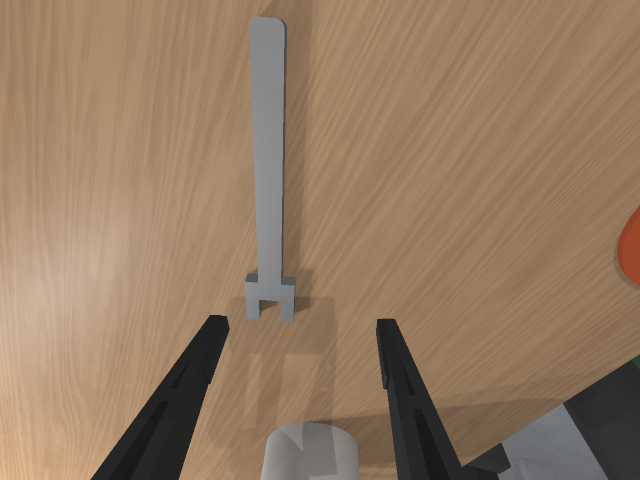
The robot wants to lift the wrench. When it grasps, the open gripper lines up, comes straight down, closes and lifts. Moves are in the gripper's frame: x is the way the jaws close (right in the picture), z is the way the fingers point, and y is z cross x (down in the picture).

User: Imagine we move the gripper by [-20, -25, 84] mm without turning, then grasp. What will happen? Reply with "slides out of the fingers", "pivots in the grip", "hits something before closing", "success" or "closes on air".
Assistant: success

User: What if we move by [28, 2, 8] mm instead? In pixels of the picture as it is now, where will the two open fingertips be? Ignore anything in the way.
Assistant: [315, 310] and [456, 312]

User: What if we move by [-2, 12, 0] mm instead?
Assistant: [227, 345] and [366, 349]

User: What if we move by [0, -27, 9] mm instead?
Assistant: [222, 236] and [380, 237]

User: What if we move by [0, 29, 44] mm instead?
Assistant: [263, 296] and [362, 297]
